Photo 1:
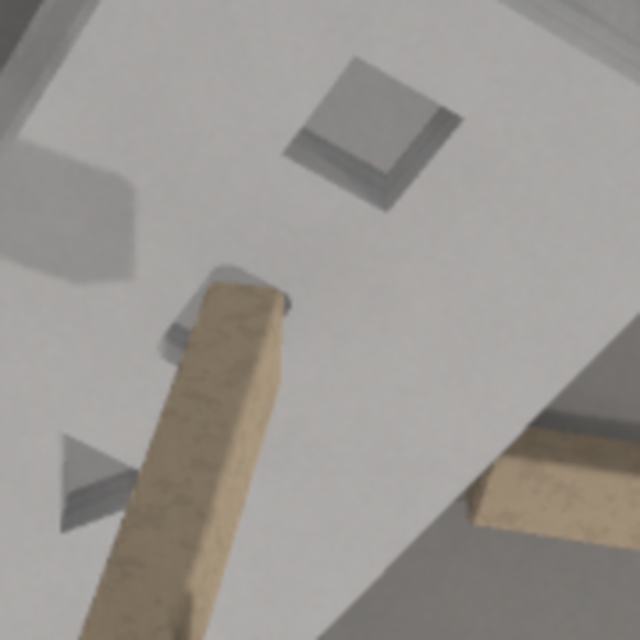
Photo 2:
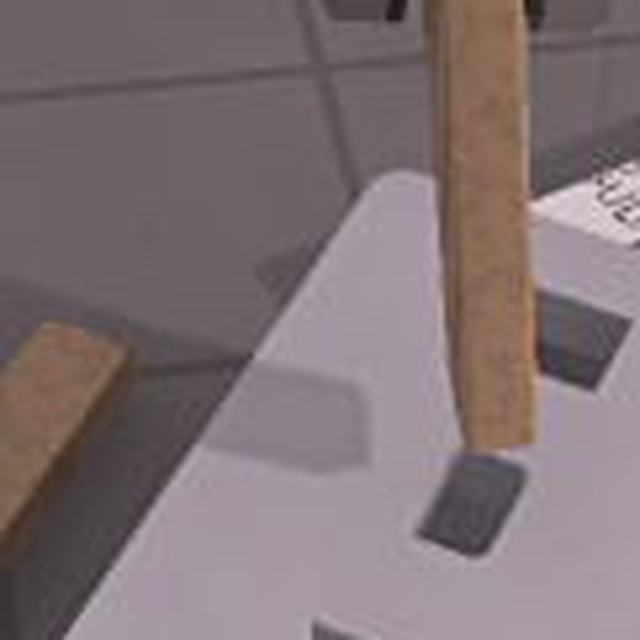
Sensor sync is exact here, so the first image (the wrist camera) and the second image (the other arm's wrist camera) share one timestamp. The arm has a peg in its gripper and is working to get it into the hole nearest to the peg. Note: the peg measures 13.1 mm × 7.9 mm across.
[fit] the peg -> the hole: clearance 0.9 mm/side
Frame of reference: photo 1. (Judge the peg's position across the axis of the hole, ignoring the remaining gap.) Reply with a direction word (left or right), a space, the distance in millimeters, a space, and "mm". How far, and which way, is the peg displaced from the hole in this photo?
right 2.4 mm

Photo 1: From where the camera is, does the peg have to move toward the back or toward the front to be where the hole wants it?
back

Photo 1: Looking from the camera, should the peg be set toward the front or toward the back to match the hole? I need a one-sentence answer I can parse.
It should be set toward the back.

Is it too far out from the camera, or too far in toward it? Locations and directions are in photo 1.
Too far in toward the camera, 5.3 mm.

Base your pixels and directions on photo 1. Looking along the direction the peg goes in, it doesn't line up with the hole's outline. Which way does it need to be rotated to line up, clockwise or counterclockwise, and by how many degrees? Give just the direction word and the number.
clockwise 31.5

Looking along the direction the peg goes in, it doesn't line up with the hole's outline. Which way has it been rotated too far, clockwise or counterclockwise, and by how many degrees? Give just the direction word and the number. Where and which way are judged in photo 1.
counterclockwise 31.5

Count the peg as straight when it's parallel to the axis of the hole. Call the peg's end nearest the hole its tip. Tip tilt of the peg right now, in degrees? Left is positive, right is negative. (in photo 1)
-8.2°

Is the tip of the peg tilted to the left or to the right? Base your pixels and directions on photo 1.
The tip is tilted to the right.
